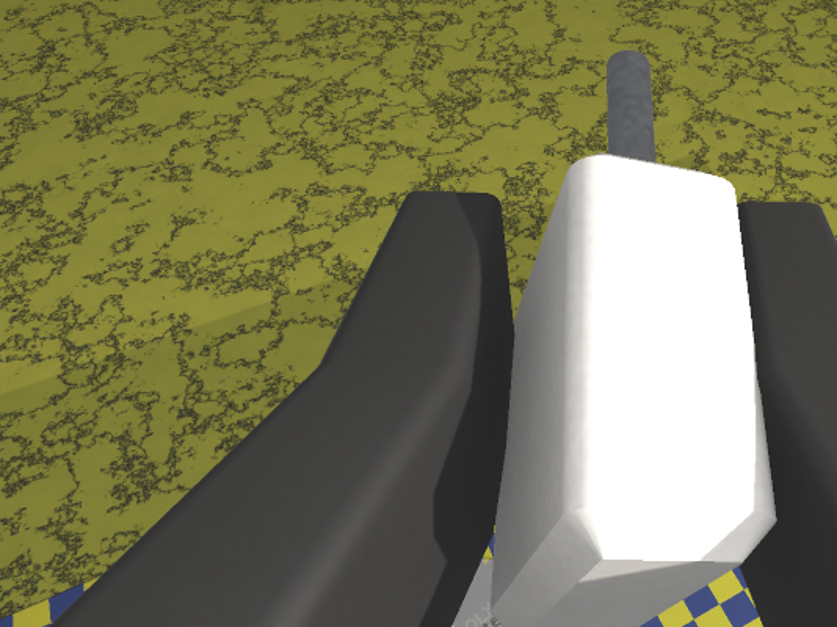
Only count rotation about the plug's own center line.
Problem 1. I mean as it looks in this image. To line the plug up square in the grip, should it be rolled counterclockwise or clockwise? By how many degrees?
Counterclockwise, 15°

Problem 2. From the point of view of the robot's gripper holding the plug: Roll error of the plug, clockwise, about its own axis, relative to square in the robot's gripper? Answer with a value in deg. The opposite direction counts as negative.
15
